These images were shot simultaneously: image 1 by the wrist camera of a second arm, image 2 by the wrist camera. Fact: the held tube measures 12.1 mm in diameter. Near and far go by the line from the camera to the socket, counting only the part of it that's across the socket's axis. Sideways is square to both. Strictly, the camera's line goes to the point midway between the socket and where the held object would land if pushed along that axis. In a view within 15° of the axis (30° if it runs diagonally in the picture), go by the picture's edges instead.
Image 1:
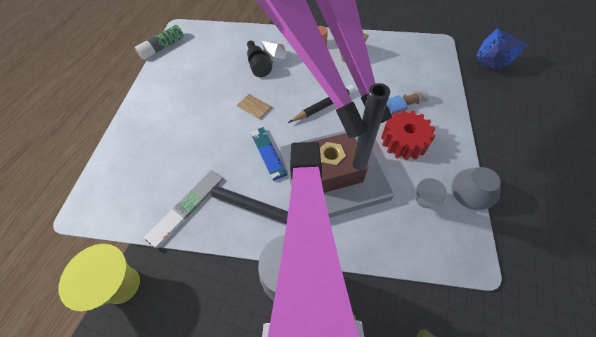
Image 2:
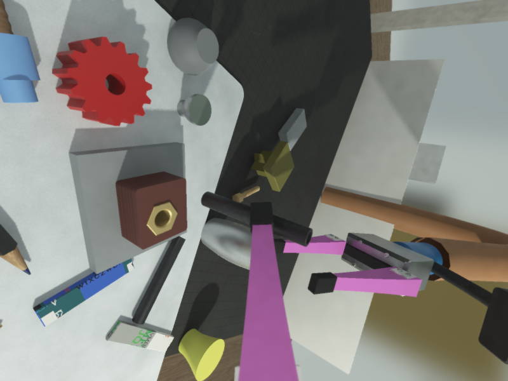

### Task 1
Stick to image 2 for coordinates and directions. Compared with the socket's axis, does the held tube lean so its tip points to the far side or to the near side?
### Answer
near side
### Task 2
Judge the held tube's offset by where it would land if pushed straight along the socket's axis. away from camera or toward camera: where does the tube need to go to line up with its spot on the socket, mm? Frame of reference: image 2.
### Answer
toward camera, 14.9 mm
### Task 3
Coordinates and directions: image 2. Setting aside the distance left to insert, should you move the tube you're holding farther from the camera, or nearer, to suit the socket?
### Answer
Nearer
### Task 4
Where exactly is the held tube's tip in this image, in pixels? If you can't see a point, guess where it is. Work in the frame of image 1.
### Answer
(359,163)
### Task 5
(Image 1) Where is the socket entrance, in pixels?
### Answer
(331,153)
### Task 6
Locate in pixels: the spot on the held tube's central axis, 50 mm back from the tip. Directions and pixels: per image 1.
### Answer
(369,128)
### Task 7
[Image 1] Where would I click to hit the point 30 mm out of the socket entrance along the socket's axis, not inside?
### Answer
(334,133)
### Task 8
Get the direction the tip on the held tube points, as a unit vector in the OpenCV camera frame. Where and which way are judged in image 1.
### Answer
[0.05, 0.47, 0.88]
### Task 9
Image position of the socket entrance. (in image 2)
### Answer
(163,218)
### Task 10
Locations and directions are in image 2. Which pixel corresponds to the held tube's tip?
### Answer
(206,198)
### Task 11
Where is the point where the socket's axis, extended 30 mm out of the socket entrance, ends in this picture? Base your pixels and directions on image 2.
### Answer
(190,231)
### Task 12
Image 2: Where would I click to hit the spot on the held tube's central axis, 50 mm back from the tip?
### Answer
(259,219)
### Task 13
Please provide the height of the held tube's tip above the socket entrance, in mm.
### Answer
17.8 mm
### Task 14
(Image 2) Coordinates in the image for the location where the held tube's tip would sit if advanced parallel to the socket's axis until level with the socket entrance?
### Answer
(191,193)
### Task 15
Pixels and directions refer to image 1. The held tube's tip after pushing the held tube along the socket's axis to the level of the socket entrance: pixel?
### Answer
(356,174)
